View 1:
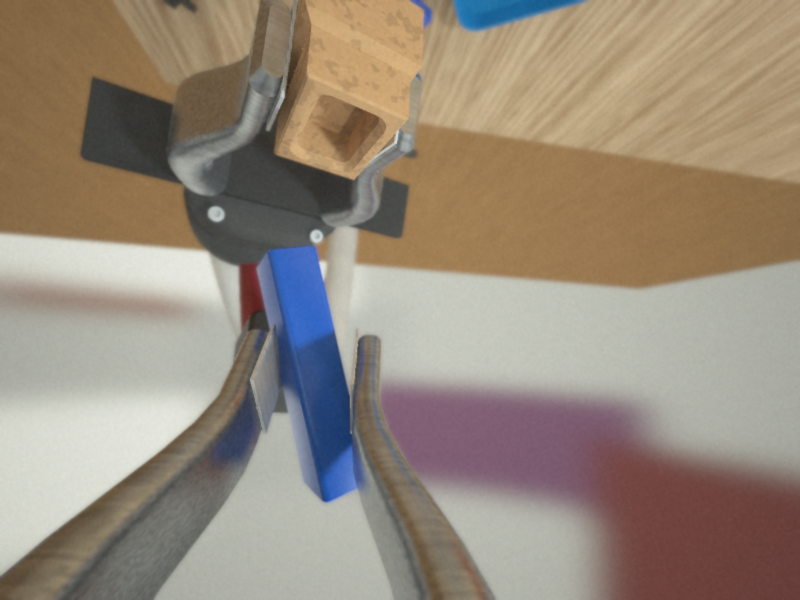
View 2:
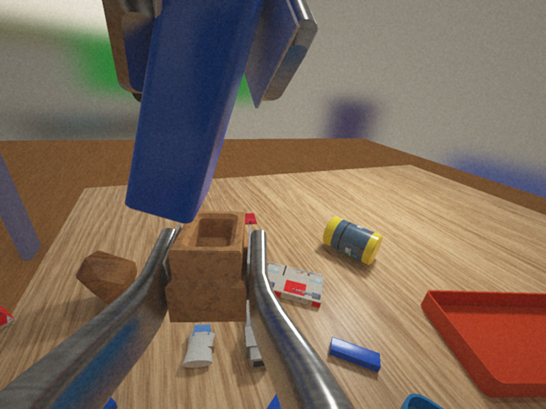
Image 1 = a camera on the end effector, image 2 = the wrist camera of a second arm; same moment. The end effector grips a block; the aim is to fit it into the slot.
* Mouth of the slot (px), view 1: (335, 139)
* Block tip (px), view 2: (173, 197)
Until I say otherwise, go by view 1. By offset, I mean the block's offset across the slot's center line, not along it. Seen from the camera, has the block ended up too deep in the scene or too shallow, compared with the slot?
Too deep
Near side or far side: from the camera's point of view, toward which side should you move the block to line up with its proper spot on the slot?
Near side
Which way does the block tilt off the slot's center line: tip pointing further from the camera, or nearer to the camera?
Nearer
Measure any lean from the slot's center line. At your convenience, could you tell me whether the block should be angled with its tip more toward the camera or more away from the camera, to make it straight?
Away
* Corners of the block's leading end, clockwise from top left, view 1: (267, 248), (317, 244), (297, 263), (255, 268)
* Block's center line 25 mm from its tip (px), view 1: (309, 366)
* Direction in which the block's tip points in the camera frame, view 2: [-0.36, 0.87, 0.35]
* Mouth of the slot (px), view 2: (212, 227)
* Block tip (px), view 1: (284, 256)
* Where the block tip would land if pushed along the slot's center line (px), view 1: (292, 183)
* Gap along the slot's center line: 18.0 mm
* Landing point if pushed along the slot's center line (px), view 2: (182, 276)
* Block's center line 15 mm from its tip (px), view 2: (193, 114)
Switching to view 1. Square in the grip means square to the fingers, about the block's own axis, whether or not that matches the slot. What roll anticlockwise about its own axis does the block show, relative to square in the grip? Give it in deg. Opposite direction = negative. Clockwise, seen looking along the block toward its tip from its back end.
-26
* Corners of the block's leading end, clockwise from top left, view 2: (120, 207), (160, 175), (209, 190), (190, 227)
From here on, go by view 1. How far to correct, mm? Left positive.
-7.7 mm
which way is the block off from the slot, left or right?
left
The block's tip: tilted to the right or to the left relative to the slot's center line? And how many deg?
17 degrees left
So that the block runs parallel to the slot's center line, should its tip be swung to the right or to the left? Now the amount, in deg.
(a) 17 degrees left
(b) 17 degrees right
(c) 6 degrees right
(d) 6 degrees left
b
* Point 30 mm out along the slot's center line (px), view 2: (207, 119)
